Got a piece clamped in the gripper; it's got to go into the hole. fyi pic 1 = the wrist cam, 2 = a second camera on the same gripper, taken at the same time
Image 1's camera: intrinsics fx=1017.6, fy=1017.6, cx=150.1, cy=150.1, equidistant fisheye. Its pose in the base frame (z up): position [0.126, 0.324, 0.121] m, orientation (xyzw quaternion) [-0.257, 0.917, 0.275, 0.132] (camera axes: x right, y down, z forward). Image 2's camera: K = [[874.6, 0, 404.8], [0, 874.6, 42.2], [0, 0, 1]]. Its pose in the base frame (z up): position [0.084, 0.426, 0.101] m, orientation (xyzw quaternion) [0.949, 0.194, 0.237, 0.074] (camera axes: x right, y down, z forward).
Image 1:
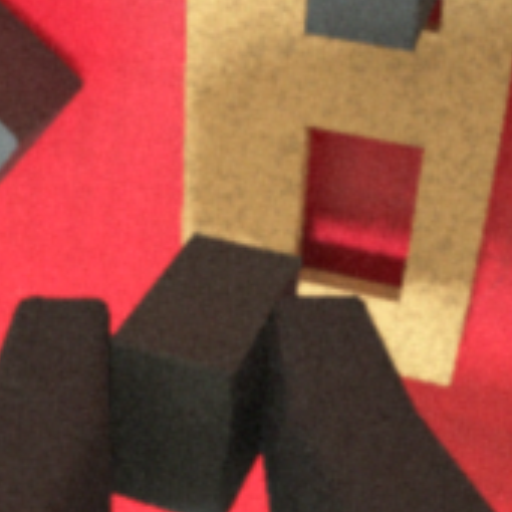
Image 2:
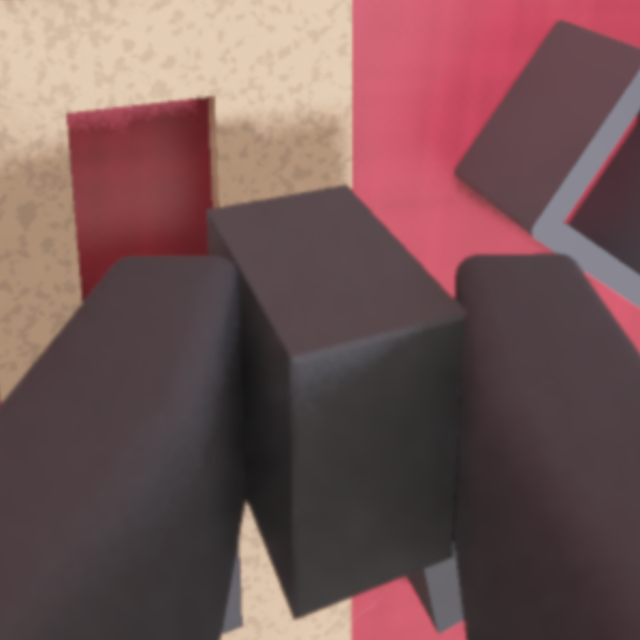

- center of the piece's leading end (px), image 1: (242, 321)
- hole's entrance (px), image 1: (354, 217)
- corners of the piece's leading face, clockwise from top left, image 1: (194, 230), (302, 255), (285, 404), (188, 378)
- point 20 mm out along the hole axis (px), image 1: (315, 305)
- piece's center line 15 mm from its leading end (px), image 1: (191, 401)
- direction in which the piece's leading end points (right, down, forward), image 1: [0.40, -0.40, 0.82]
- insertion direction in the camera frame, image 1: [0.38, -0.44, 0.81]
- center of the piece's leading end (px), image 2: (279, 301)
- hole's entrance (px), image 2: (149, 206)
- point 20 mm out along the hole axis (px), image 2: (186, 296)
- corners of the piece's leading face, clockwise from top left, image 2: (206, 207), (345, 182), (343, 383), (214, 419)
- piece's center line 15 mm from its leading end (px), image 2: (345, 410)
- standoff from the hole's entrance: 25.0 mm
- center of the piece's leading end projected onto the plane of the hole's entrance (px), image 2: (213, 191)
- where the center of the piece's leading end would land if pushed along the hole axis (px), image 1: (302, 210)
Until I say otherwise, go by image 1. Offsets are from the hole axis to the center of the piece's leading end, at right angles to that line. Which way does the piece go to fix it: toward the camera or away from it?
Toward the camera, 2.6 mm.
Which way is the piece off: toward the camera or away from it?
Away from the camera, 2.6 mm.
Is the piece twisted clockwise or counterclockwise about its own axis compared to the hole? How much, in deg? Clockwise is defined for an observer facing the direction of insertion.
0°
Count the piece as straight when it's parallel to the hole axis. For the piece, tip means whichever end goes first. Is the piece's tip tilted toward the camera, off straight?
No.
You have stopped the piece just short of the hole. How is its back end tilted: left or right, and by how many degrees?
Left, 2°
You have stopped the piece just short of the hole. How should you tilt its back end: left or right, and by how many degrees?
Right, 2°
